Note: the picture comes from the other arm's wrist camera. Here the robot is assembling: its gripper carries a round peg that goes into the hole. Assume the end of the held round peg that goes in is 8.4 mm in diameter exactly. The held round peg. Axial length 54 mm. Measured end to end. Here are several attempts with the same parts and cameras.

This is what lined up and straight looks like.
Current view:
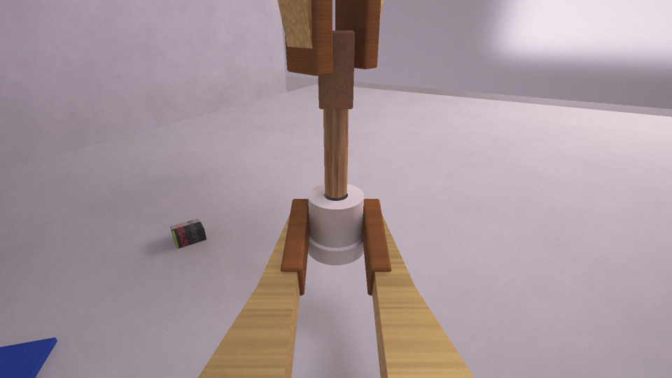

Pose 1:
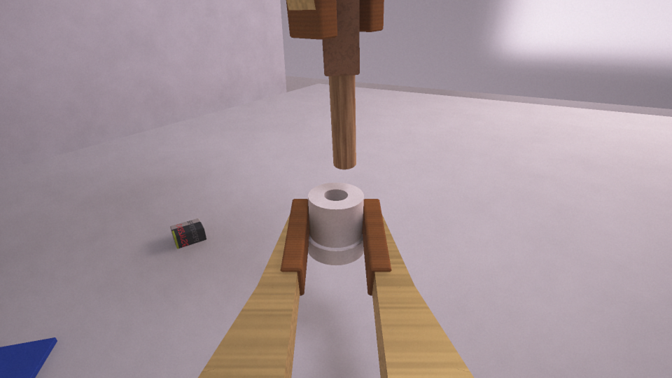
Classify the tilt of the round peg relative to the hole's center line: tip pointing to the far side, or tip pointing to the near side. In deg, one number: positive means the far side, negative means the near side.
3
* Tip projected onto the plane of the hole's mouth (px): x=344, y=191
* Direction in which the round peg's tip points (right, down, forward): [0.04, 0.86, 0.51]

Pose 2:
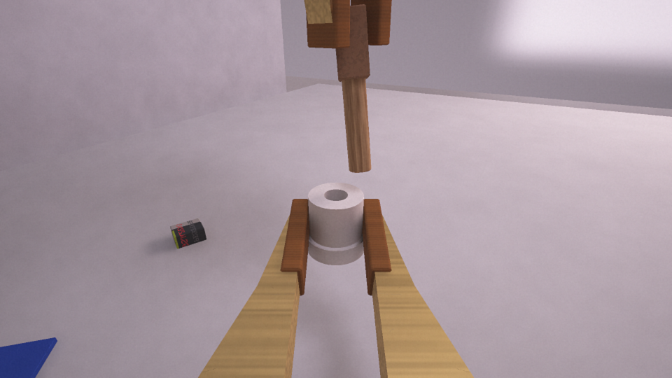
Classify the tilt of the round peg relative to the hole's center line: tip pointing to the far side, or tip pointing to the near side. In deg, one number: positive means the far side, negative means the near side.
-13
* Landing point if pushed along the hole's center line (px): x=359, y=189
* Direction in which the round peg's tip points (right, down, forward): [0.09, 0.96, 0.25]

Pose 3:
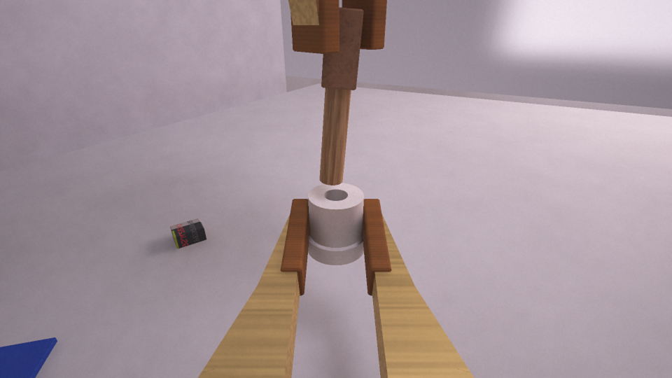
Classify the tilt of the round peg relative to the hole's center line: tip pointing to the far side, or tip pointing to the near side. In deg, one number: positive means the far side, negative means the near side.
-4
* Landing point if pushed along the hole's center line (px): x=331, y=197
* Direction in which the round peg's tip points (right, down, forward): [-0.08, 0.92, 0.39]
